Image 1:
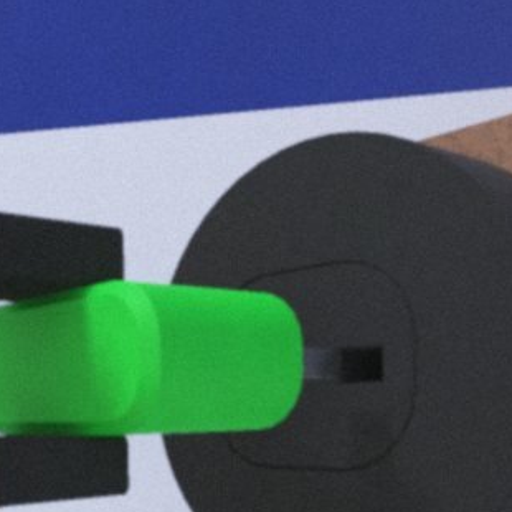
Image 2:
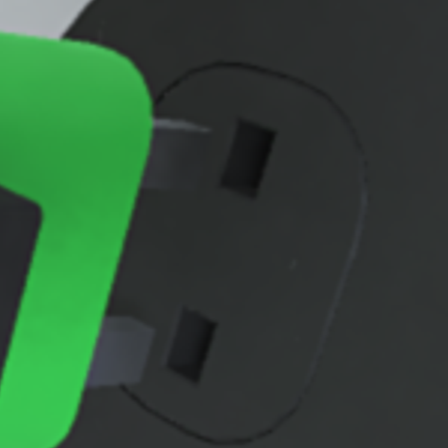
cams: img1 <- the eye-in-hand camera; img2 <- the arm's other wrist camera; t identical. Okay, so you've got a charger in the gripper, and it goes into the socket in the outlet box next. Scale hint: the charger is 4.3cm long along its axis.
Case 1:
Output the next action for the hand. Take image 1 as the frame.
It's lined up and straight, so push it straight in.
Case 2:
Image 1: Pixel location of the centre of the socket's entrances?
[302, 369]
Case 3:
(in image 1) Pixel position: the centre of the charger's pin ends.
[267, 368]
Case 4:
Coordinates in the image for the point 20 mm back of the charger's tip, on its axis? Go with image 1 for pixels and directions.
[174, 366]
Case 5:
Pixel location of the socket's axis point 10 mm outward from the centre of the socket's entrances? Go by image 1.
[260, 368]
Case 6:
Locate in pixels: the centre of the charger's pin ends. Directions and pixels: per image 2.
[164, 255]
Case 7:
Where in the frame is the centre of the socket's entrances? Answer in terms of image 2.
[215, 254]
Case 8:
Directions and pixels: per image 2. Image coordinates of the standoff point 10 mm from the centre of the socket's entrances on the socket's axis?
[154, 254]
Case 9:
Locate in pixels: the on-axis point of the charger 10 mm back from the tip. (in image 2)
[99, 255]
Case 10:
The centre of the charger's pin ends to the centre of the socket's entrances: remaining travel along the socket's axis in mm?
8.5 mm
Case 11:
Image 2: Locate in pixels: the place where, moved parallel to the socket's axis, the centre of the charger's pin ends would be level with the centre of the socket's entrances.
[216, 255]
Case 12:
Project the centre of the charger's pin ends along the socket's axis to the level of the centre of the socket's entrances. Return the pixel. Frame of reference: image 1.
[302, 368]
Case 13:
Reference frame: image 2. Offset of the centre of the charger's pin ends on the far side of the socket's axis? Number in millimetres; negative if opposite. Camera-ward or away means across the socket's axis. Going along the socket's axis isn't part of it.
-0.1
